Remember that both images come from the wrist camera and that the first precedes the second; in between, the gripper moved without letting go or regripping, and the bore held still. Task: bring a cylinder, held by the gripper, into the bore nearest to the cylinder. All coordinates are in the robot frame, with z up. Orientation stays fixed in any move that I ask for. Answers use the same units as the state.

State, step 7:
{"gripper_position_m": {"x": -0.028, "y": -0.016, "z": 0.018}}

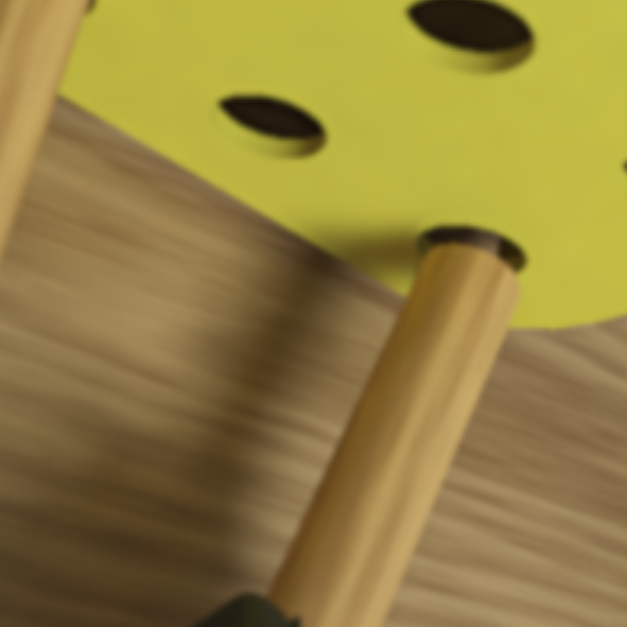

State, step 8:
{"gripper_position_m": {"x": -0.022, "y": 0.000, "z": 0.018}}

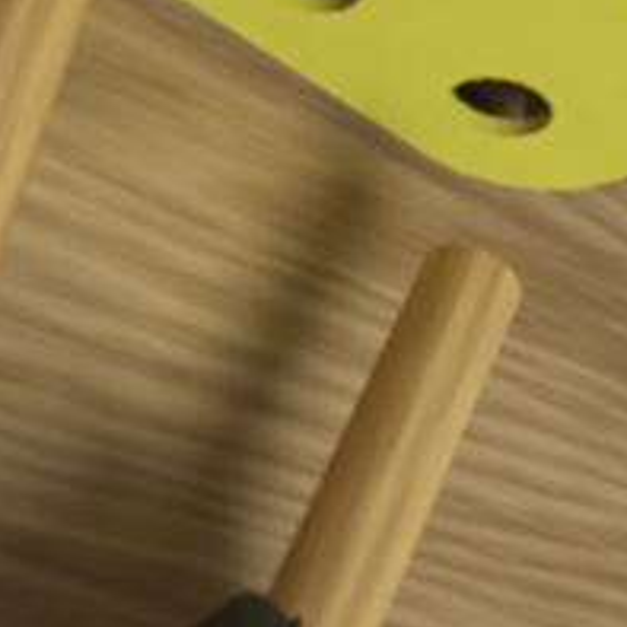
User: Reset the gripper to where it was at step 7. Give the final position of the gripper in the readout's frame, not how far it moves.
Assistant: {"x": -0.028, "y": -0.016, "z": 0.018}
